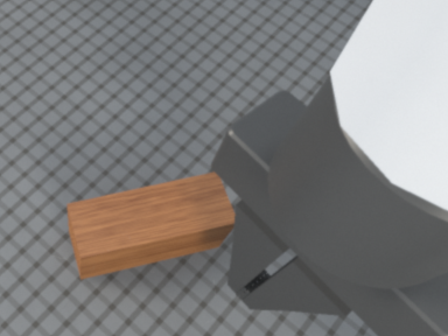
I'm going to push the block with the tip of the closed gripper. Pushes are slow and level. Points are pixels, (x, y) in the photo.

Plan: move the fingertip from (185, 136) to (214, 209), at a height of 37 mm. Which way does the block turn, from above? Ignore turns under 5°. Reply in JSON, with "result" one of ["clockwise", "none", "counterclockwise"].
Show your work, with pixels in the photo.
In the photo, it goes mostly down.
The center of mass is at (147, 226). Projected to the push's height, it's at (150, 218).
The push's line passes right of the center of mass.
Pushing down, right of the center of mass, turns it clockwise.
Answer: {"result": "clockwise"}
